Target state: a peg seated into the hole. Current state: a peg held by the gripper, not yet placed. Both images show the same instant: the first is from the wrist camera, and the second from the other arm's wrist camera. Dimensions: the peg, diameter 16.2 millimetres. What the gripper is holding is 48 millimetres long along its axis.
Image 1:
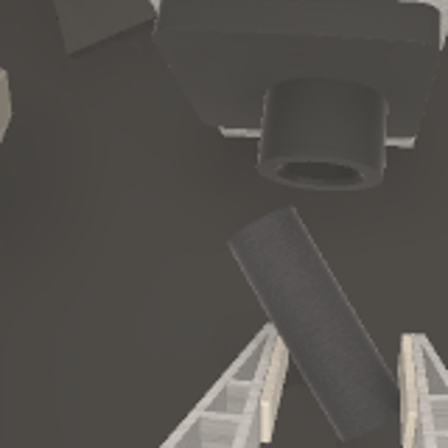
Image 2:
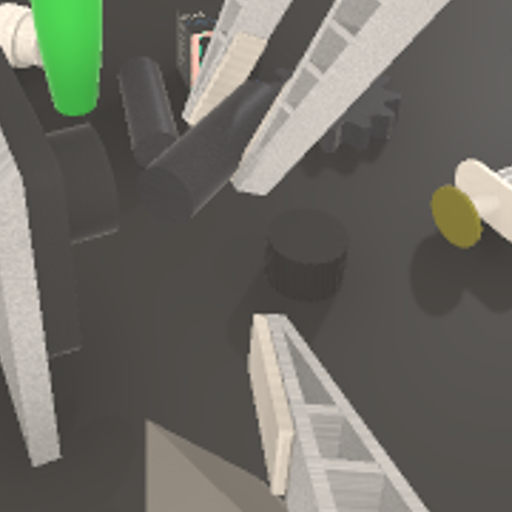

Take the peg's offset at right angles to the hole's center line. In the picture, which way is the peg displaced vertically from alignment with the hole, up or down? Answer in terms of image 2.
Down
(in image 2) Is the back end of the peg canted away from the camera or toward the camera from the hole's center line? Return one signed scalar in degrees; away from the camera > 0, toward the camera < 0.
29
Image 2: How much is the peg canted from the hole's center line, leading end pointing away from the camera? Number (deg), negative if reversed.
-29
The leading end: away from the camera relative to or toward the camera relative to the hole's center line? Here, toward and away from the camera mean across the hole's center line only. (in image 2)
toward
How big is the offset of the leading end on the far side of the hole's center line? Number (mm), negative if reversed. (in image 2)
-8
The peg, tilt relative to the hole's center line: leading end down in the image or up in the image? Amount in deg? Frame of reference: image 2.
down, 20°
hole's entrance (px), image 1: (320, 174)
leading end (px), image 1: (260, 225)
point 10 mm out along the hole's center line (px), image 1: (316, 220)
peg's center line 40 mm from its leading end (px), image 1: (355, 388)
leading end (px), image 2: (164, 196)
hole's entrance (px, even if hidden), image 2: (100, 177)
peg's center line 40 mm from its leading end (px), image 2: (245, 120)
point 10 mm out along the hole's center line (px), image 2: (138, 167)
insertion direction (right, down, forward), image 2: [-0.94, 0.22, -0.25]
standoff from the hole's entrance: 12 mm
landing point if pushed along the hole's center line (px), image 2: (117, 209)
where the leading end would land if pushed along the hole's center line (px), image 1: (266, 172)
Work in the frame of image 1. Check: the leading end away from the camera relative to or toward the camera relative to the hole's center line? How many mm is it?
away, 2 mm
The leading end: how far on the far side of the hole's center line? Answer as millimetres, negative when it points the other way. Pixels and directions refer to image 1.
2
